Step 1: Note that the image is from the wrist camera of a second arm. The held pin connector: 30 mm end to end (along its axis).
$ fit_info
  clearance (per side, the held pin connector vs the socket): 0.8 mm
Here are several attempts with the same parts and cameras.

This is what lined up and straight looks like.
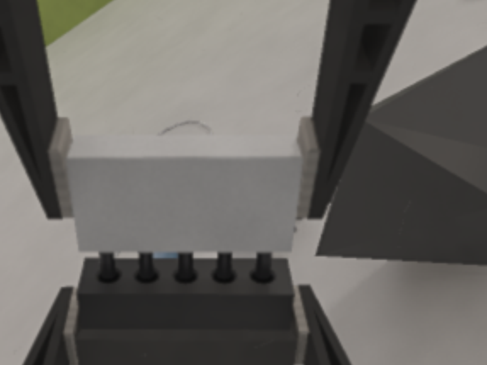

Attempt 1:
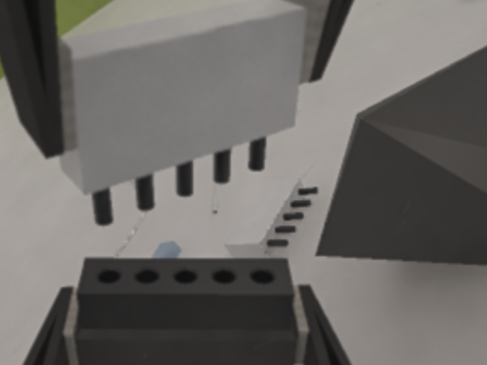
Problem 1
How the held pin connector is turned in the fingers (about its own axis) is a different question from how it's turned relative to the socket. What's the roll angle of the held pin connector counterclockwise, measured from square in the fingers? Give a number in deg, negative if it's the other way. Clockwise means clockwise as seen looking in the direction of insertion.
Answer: 0
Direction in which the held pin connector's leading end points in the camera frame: [0.02, 0.79, 0.61]

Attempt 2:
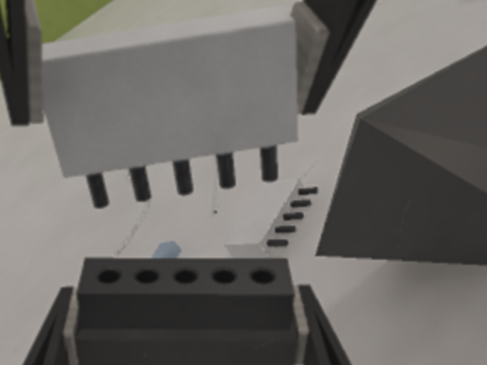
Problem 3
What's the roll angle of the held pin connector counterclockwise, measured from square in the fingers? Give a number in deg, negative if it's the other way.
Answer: -14
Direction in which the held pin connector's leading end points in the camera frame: [0.14, 0.80, 0.59]

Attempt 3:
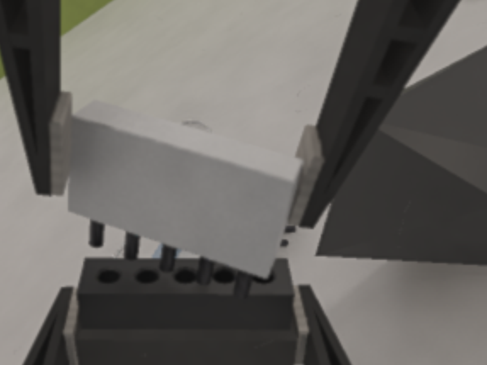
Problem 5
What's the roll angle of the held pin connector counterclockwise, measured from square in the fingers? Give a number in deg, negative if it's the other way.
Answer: -20
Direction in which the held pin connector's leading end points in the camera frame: [-0.14, 0.80, 0.58]

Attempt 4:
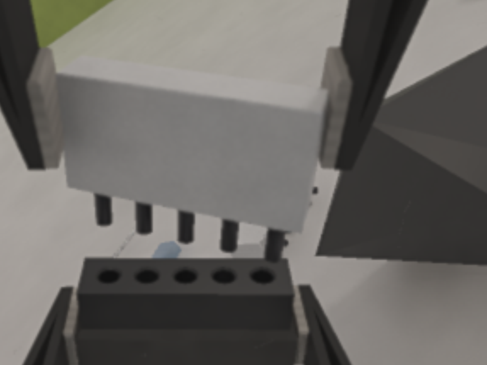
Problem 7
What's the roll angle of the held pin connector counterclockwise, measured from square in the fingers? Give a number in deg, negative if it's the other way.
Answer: -17
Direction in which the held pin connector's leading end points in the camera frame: [-0.02, 0.80, 0.59]

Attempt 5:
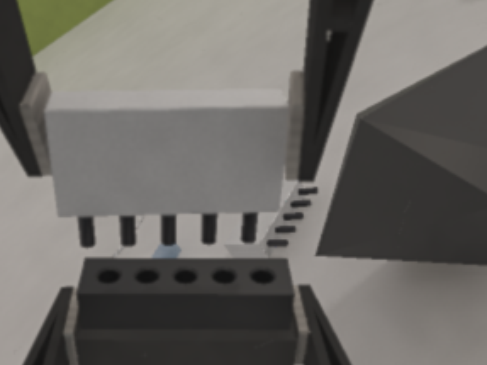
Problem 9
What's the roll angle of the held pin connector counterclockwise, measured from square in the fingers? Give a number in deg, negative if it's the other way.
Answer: 11
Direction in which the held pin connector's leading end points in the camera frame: [-0.01, 0.83, 0.56]

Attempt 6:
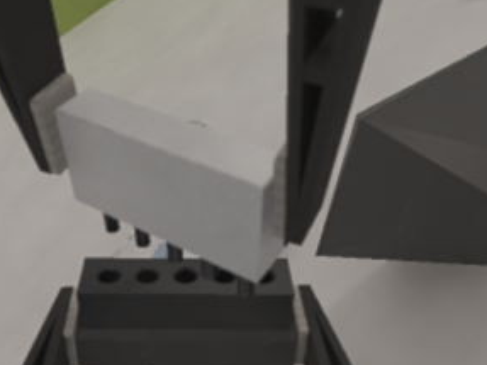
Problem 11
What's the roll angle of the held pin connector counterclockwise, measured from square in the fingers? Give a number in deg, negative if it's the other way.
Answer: -7
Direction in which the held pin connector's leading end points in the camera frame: [0.04, 0.71, 0.70]
